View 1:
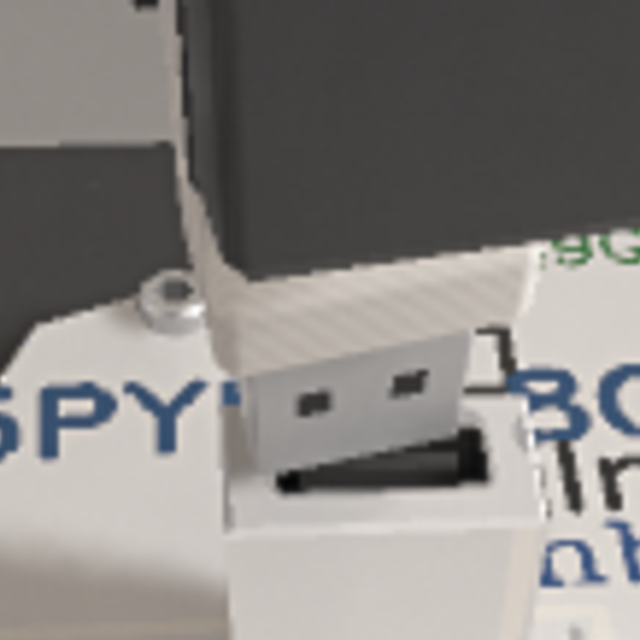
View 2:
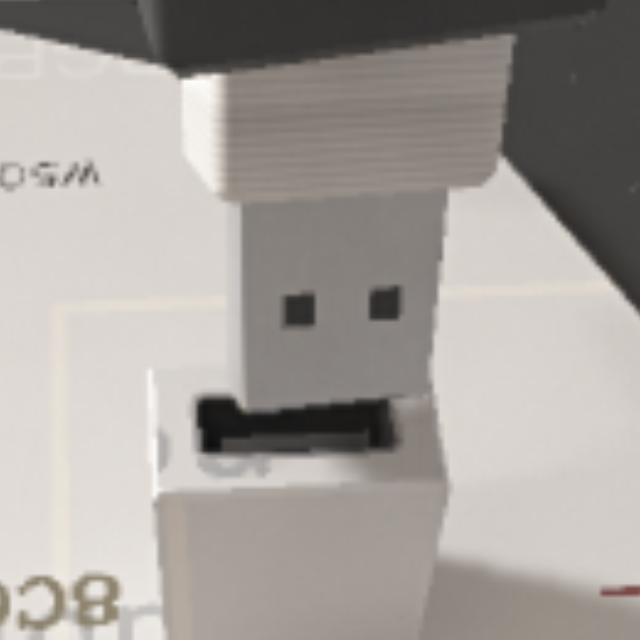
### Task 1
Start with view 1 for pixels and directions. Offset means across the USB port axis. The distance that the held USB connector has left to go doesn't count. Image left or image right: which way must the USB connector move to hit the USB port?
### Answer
Image right

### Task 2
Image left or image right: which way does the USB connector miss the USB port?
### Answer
Image left

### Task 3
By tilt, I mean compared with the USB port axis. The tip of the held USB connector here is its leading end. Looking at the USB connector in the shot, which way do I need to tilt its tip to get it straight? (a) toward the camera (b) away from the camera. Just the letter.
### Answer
a

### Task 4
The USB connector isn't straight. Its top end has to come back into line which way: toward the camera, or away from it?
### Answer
away

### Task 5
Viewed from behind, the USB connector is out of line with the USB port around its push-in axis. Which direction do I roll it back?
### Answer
Clockwise
